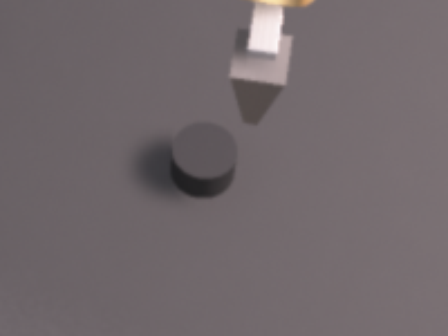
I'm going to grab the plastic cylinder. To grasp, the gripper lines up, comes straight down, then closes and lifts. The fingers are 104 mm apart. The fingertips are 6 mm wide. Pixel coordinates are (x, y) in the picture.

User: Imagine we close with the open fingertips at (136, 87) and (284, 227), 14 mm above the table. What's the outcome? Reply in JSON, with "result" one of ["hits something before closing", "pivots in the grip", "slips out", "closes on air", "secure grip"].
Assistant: {"result": "secure grip"}
